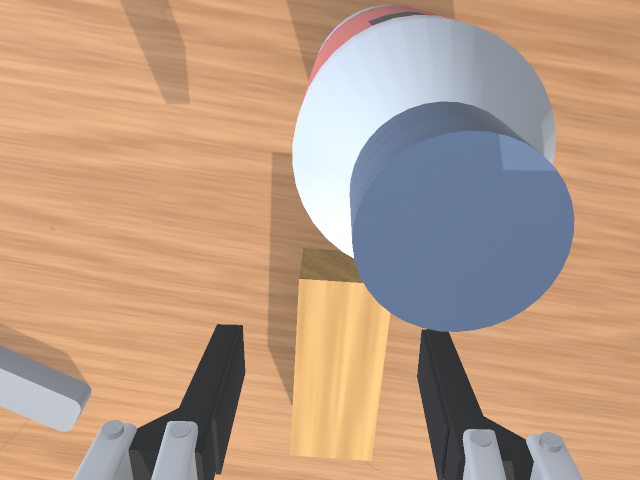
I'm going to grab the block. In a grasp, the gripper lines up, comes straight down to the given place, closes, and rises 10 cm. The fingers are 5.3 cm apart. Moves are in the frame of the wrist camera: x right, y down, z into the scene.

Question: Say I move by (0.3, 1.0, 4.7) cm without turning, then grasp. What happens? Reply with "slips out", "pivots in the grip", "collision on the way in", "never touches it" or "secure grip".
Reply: secure grip

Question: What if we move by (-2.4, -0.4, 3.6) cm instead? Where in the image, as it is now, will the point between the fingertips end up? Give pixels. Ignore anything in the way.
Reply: (263, 320)

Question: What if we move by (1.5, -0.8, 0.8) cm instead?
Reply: (378, 319)
